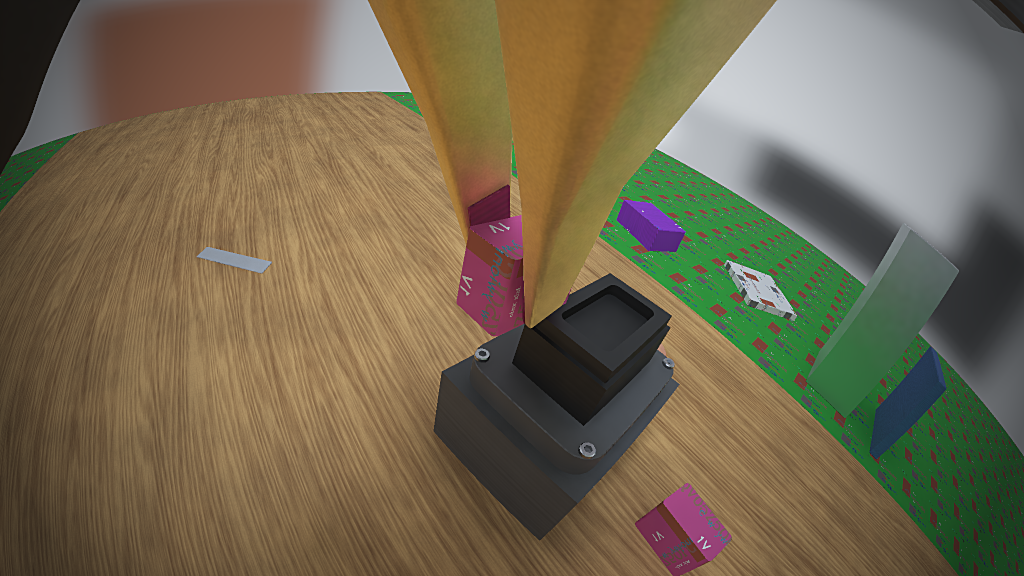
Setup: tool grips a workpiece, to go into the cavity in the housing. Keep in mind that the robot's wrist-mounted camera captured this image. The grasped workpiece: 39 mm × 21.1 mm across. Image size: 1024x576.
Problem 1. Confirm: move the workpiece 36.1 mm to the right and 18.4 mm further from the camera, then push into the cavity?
Yes. It's already straight, so go ahead.
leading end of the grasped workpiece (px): [514, 301]
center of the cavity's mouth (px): [611, 314]
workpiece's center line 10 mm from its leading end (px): [520, 279]
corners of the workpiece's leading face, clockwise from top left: [453, 301], [530, 273], [568, 302], [493, 338]
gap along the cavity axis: 1.7 mm
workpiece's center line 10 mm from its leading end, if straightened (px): [520, 279]
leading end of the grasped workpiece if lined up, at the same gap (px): [613, 310]
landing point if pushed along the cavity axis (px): [513, 305]
